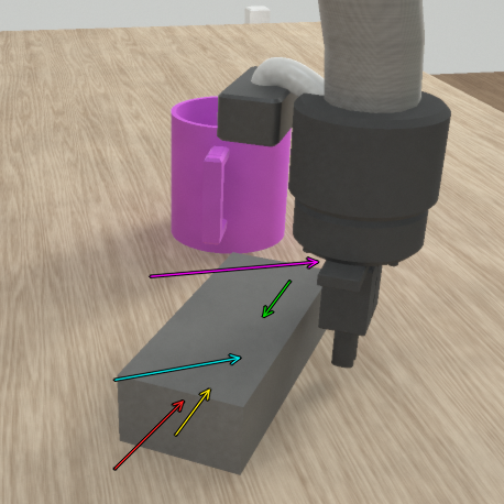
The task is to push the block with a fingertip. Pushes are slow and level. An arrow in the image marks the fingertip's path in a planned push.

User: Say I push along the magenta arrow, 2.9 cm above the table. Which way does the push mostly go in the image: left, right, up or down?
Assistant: right

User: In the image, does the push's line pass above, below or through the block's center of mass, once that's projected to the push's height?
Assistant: Above it

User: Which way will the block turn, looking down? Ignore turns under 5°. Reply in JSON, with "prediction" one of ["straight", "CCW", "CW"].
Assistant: {"prediction": "CW"}
